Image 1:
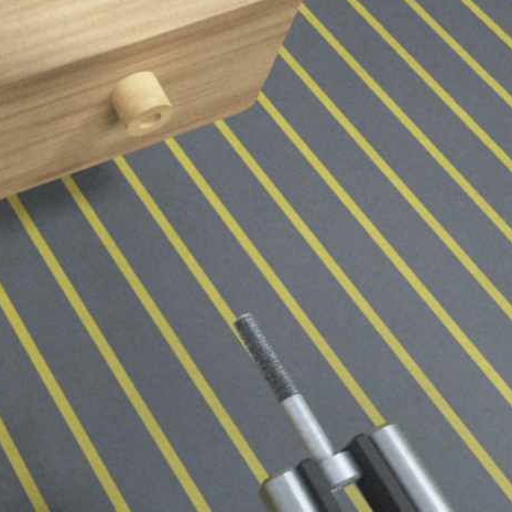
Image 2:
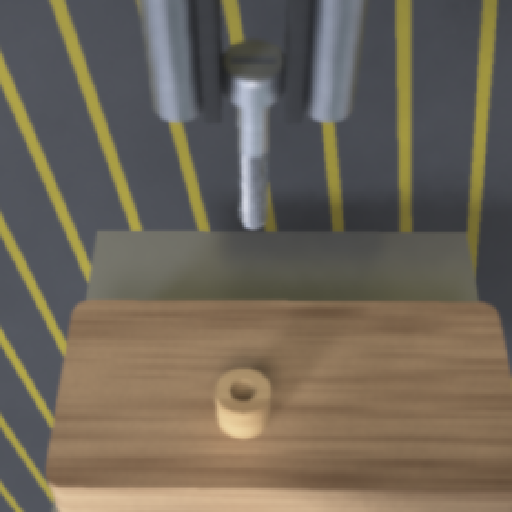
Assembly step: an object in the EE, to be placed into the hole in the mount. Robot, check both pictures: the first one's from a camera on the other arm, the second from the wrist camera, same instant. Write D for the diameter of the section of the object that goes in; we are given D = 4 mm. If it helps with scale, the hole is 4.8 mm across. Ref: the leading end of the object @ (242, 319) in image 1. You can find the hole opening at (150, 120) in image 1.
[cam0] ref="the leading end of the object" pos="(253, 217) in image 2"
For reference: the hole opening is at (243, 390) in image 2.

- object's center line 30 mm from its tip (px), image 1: (341, 485)
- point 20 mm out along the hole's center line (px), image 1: (196, 205)
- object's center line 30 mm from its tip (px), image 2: (253, 61)
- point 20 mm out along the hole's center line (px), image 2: (241, 321)
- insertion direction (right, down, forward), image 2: [0.00, 0.60, 0.80]
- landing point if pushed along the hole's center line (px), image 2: (254, 384)
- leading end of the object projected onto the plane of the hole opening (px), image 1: (140, 127)

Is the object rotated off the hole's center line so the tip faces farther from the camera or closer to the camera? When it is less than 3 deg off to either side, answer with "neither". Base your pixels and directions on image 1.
farther

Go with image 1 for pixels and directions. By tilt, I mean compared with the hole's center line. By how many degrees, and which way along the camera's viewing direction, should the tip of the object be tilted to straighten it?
8° toward the camera

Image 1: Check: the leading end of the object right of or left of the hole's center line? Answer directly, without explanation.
left

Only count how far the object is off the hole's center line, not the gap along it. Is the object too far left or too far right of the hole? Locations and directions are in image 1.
left

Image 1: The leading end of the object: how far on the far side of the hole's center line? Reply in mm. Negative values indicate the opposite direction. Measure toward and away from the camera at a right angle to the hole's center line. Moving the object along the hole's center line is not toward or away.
+0.6
